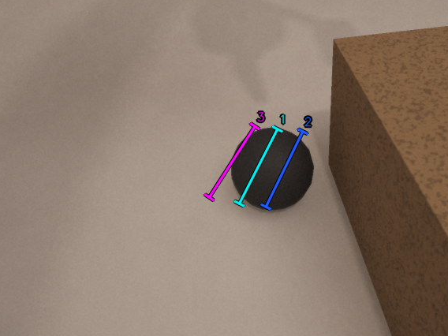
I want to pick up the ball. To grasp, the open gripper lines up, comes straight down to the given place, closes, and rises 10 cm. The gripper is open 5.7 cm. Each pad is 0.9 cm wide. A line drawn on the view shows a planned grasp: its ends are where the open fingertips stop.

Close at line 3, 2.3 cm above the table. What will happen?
It slips out as the fingers close.
